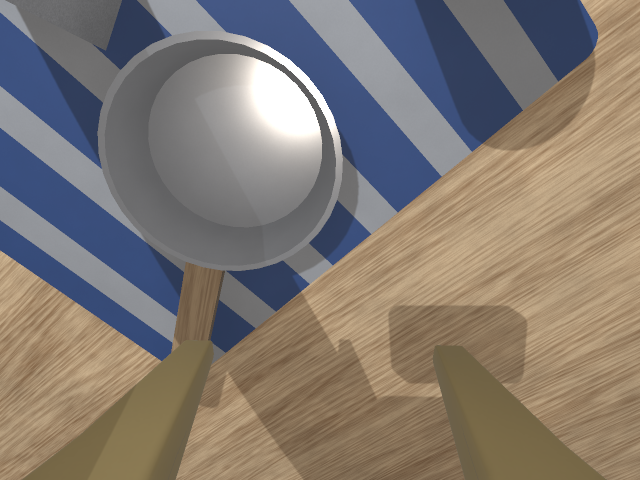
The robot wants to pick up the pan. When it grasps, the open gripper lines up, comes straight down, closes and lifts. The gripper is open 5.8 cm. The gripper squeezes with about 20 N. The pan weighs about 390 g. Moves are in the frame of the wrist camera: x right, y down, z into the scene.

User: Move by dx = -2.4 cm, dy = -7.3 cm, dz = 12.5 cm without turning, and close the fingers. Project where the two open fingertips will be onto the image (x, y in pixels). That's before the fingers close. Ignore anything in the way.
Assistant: (228, 162) and (330, 163)

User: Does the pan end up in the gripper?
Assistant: No.
